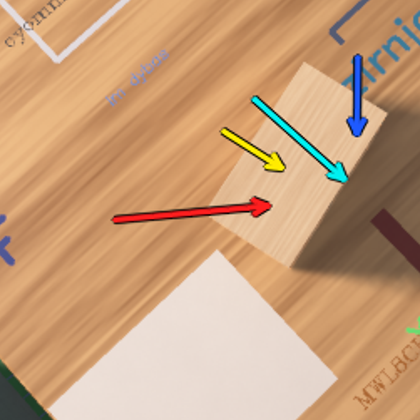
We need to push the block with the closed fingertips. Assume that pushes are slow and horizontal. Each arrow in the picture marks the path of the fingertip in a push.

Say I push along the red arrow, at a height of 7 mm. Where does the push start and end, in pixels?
From (115, 219) to (267, 205)

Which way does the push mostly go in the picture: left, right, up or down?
right

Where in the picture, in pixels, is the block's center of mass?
(296, 172)

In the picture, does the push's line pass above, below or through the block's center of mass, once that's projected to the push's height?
Below it

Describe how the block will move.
It slides, and turns counterclockwise by about 20° (seen from above).
